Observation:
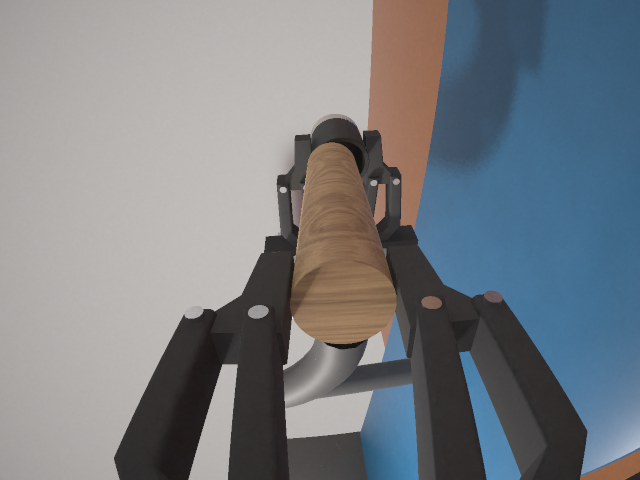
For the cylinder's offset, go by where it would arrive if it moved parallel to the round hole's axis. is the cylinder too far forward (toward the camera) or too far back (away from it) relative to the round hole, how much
too far forward, 1.2 mm
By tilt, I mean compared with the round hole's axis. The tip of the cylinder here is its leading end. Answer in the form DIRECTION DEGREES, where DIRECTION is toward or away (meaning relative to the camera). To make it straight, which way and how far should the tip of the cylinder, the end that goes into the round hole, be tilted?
toward 12
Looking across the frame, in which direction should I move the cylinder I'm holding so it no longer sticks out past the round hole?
To the right.
